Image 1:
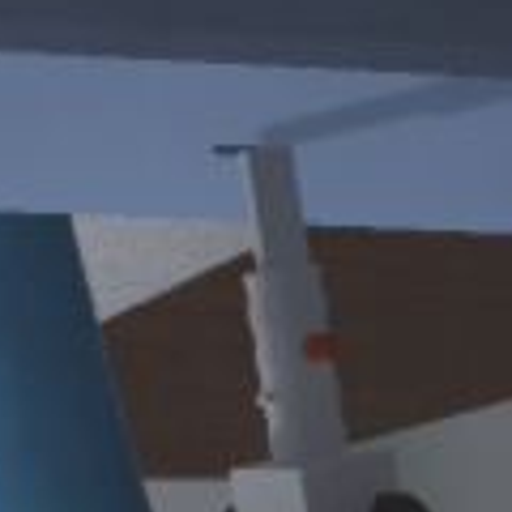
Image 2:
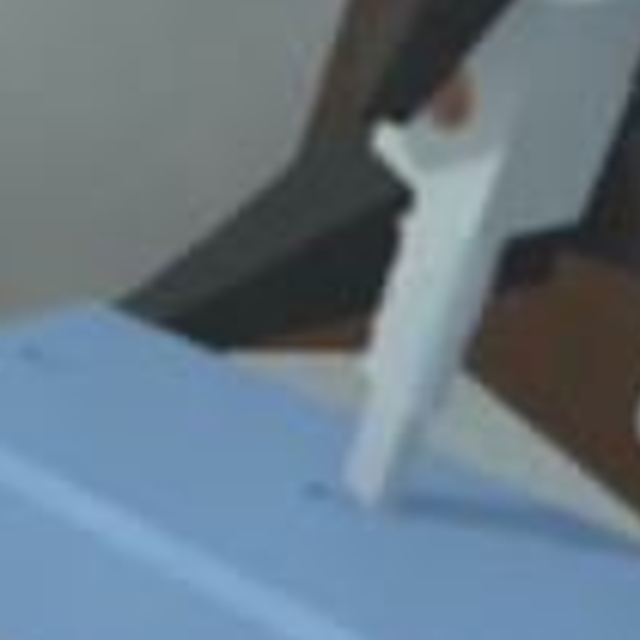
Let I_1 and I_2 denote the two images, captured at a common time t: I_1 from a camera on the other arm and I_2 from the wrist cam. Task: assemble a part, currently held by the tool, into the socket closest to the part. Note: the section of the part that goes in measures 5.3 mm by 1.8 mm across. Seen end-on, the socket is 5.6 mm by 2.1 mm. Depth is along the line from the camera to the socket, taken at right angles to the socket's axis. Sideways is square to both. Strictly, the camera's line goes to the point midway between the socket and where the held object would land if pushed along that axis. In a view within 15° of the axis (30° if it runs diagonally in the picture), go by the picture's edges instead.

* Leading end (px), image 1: [263, 149]
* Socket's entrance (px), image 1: [240, 150]
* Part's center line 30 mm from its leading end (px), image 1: [314, 486]
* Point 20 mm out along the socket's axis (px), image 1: [257, 366]
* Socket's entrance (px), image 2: [338, 499]
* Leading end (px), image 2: [367, 490]
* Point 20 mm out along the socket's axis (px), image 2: [403, 245]
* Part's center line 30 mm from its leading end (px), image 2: [484, 149]
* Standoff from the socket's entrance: 1 mm
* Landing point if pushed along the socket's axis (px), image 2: [365, 499]
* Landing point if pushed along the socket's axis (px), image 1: [262, 142]
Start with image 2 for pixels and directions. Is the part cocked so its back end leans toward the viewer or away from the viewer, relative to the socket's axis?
Toward
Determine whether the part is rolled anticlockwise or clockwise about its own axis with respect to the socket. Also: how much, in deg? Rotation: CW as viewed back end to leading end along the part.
Hard to tell from this view: probably between 32° clockwise and 7° anticlockwise. I'd look again from closer, or from another side.
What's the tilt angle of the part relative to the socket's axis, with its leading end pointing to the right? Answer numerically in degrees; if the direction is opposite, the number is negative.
-3
